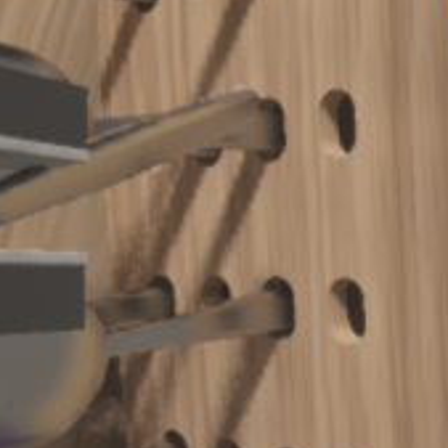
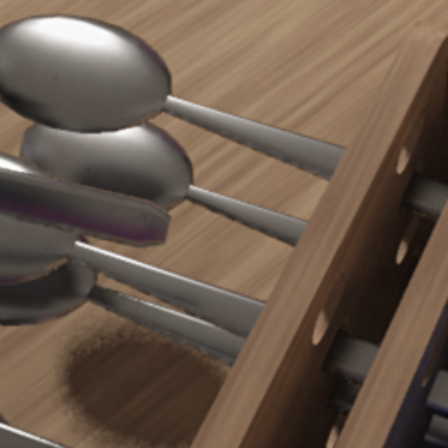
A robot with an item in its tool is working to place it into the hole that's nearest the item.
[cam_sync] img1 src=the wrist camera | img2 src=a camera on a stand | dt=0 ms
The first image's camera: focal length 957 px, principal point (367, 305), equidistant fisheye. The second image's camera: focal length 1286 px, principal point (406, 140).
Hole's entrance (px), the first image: (337, 123)
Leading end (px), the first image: (251, 105)
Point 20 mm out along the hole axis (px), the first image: (269, 121)
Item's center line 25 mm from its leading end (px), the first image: (168, 136)
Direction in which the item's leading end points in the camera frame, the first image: [0.38, -0.36, 0.85]
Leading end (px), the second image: (168, 230)
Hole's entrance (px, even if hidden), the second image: (294, 294)
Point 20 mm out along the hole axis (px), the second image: (187, 253)
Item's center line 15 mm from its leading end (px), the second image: (81, 210)
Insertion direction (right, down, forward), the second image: [0.93, 0.32, -0.20]
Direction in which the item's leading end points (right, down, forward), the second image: [0.97, 0.23, 0.06]
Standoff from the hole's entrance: 25.0 mm
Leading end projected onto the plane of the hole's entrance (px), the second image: (301, 279)
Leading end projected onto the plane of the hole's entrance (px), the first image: (337, 109)
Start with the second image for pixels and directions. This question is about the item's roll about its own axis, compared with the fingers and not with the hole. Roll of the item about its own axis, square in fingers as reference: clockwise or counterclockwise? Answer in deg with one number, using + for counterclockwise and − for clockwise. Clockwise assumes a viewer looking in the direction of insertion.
-31.4
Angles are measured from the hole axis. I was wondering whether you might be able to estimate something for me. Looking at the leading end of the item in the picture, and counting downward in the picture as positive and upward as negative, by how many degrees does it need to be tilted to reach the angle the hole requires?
+7.7°
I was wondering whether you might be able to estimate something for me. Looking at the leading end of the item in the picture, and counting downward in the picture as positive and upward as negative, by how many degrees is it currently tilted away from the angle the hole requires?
-7.7°
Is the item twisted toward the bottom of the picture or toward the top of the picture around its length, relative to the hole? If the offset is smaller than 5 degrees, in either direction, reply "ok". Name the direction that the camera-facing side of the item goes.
Down
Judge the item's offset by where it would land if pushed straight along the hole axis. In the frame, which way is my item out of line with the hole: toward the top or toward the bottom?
top
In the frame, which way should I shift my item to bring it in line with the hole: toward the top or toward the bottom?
bottom
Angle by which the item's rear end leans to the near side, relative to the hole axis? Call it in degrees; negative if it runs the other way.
14.2
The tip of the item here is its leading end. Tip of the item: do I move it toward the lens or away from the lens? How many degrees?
Toward the lens, 14.2°
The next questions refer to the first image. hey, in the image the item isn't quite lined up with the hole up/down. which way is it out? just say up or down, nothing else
up
